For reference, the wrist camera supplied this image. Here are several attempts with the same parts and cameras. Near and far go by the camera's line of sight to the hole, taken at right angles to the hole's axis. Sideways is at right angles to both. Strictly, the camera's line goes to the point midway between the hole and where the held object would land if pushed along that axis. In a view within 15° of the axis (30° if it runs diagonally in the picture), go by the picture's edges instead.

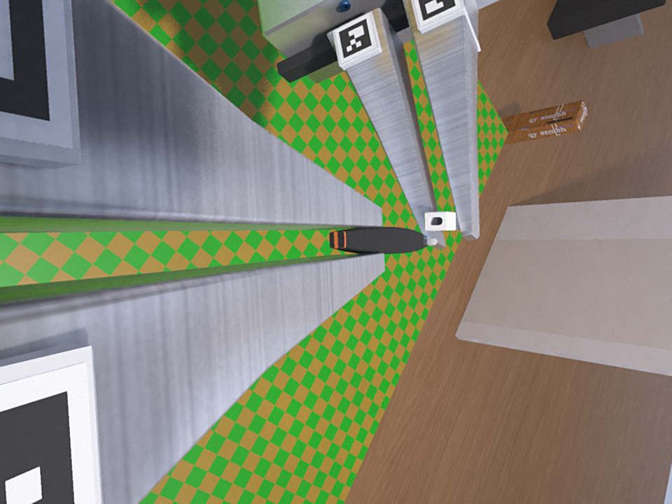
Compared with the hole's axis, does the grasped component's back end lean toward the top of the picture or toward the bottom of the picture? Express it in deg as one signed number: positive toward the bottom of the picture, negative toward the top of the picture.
-2
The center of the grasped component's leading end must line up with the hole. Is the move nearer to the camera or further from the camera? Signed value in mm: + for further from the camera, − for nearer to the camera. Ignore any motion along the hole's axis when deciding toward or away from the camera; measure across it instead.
-1.1
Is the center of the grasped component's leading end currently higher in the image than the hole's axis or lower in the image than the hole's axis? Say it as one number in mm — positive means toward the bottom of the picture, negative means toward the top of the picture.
6.7
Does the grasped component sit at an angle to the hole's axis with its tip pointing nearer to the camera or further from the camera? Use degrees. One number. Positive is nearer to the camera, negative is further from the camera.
-3
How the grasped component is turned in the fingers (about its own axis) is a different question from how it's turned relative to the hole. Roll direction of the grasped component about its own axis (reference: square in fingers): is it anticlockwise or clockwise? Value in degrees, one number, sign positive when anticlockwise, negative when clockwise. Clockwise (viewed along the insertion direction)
0
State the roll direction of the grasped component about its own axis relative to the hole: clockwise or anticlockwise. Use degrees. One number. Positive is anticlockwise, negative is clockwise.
2
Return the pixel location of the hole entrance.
(435, 221)
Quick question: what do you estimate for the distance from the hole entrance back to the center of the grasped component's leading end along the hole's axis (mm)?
2.1

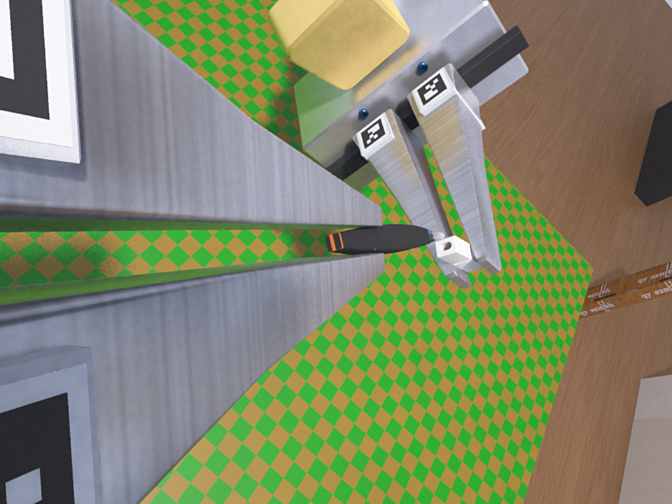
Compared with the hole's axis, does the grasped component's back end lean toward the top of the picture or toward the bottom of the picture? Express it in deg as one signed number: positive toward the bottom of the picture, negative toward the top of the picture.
8
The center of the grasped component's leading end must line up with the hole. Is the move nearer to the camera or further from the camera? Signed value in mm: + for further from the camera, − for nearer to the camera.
2.6
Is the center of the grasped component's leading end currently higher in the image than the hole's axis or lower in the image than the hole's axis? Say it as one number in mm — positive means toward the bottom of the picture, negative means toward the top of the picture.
-1.7
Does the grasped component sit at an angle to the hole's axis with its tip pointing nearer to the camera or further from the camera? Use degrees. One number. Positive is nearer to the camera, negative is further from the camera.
-20
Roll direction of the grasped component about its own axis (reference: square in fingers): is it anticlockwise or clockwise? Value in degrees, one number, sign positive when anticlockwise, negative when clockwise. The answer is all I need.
11
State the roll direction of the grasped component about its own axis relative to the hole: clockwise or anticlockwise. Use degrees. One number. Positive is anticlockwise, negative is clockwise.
-1
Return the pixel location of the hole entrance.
(445, 246)
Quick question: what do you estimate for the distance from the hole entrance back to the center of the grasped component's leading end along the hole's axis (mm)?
10.9

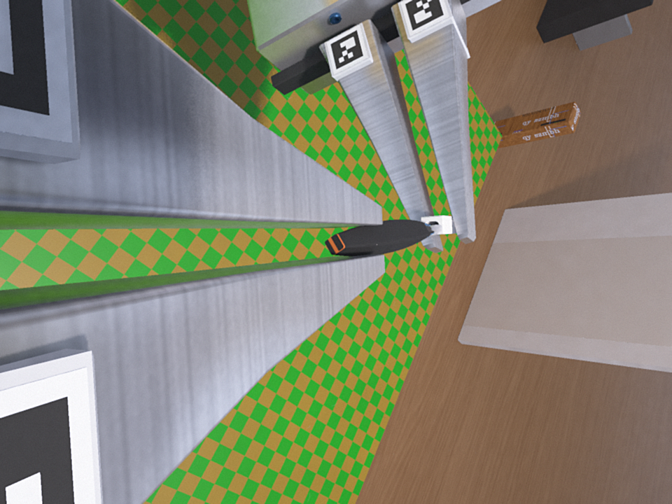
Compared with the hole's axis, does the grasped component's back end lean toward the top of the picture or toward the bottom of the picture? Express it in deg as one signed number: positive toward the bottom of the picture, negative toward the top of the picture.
2
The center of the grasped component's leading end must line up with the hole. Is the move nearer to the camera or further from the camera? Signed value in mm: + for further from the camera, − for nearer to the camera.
2.8
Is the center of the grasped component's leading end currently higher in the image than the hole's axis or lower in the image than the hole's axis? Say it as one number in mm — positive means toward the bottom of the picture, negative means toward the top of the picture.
1.4
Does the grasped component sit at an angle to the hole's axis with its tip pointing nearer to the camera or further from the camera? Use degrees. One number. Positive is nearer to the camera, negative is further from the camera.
0
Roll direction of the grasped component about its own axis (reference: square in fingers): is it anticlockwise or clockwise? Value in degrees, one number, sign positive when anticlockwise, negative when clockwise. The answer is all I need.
29
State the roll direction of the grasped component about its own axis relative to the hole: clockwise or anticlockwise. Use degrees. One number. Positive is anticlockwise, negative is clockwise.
29
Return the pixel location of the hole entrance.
(432, 225)
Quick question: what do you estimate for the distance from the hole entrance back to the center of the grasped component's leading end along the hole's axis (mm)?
4.4

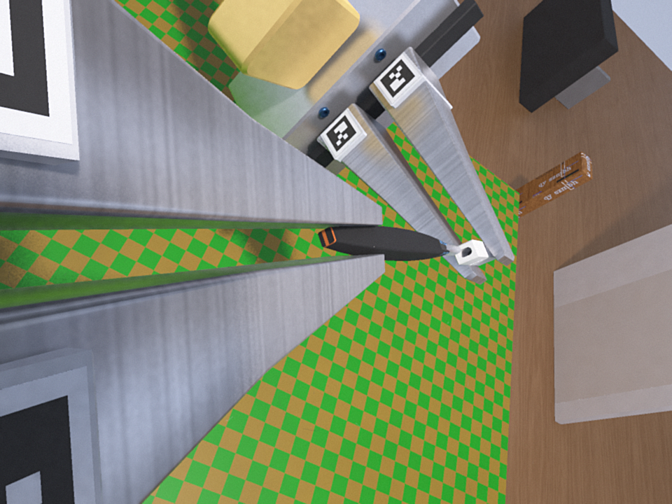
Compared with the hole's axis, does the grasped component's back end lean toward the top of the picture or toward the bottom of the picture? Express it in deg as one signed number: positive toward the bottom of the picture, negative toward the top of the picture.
0
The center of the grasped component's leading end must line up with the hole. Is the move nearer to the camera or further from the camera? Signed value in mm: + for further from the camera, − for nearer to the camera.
-0.1
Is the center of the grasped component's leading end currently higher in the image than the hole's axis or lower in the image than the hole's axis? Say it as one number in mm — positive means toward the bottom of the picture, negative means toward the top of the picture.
0.0
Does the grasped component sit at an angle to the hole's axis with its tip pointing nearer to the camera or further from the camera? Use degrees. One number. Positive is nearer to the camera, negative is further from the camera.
0
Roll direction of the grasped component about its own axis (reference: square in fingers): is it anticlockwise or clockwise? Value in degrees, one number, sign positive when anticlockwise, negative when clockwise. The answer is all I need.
21
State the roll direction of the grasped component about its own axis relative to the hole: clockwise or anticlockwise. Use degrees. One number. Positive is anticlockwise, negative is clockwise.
0
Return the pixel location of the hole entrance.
(465, 252)
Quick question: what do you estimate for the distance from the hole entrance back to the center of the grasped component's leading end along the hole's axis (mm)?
10.6

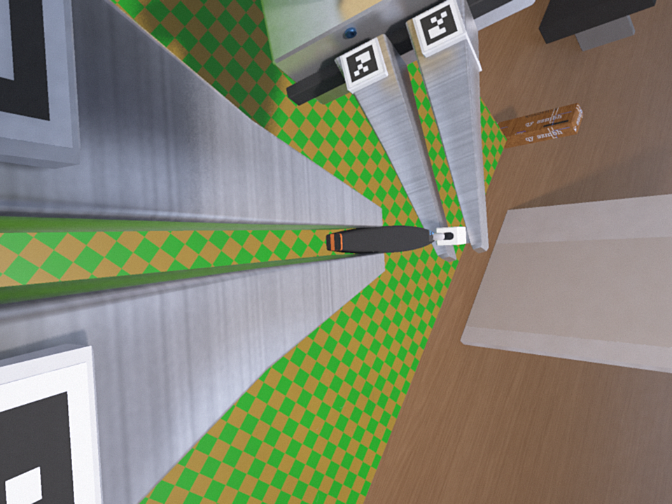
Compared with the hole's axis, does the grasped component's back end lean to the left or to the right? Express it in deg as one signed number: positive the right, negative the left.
0
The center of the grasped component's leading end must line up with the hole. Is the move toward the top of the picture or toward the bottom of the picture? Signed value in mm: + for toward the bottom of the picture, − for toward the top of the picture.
0.0
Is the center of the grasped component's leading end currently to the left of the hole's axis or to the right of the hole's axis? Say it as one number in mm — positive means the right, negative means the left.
0.0
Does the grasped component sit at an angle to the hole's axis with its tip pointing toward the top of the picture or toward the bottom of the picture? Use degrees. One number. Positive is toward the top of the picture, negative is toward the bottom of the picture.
0
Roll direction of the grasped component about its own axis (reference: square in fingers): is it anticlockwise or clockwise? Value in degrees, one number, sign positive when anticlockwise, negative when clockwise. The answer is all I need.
0
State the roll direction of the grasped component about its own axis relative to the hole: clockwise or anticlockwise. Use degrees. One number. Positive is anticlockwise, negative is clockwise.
0
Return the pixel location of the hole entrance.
(447, 236)
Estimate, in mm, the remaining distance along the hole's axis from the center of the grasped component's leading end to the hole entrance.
Can't tell exactly when looking along the axis: about 7 to 25 mm. A look from the side would settle it.

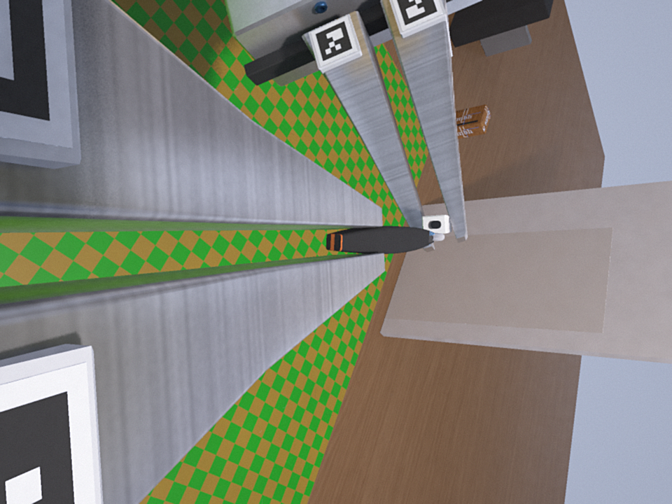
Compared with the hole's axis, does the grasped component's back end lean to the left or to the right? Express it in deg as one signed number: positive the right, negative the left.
-10
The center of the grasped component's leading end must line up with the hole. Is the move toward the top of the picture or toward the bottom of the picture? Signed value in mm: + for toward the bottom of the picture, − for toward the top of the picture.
-3.9
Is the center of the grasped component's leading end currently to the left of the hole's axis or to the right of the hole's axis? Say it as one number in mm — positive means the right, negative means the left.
1.6
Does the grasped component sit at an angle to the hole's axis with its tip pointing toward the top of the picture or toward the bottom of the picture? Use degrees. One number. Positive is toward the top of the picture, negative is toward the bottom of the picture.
-1
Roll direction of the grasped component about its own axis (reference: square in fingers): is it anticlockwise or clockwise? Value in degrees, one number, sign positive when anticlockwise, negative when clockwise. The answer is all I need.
-7
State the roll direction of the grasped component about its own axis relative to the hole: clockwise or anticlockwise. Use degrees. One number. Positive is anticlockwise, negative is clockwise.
-7
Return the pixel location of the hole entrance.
(434, 224)
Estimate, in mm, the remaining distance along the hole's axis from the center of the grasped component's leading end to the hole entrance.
Can't tell exactly when looking along the axis: about 0 to 16 mm. A look from the side would settle it.

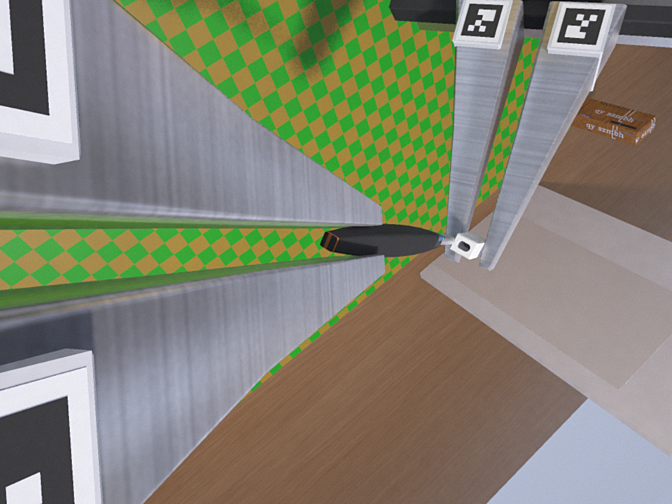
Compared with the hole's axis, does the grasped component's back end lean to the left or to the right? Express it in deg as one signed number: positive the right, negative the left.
-4
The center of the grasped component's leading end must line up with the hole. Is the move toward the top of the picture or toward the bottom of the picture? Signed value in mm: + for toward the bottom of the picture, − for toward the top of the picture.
2.5
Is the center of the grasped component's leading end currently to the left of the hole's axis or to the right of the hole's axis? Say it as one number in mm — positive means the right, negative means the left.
-2.5
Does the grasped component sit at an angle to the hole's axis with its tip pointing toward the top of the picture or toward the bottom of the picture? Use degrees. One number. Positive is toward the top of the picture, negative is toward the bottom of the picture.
-1
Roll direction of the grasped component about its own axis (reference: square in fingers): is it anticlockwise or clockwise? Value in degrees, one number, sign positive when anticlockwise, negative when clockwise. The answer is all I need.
-29
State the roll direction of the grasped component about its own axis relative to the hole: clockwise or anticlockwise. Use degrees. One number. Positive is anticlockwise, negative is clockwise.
2
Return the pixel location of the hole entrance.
(463, 246)
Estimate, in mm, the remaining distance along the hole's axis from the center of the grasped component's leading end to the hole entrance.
Can't tell exactly when looking along the axis: about 5 to 23 mm. A look from the side would settle it.

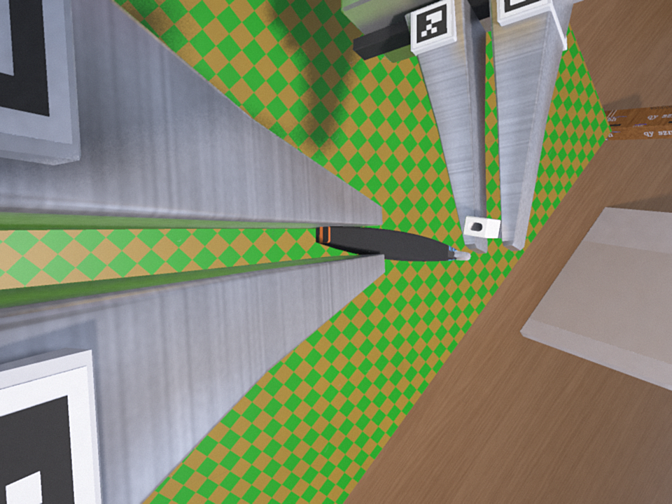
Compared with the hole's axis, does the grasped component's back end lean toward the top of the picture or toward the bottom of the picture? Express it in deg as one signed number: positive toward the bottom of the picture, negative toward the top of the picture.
-5
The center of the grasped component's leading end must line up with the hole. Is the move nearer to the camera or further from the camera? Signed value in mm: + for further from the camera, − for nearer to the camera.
-1.6
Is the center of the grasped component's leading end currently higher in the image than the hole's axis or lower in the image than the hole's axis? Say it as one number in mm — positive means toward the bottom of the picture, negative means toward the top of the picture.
9.5
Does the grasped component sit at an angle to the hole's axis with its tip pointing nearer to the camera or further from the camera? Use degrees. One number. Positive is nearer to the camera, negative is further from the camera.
-1
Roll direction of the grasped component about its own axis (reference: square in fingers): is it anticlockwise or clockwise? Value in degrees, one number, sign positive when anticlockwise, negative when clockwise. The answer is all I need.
0
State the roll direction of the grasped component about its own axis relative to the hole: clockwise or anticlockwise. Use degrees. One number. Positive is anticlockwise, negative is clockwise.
12
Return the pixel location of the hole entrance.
(475, 226)
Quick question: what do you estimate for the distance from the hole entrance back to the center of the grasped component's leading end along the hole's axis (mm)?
5.1
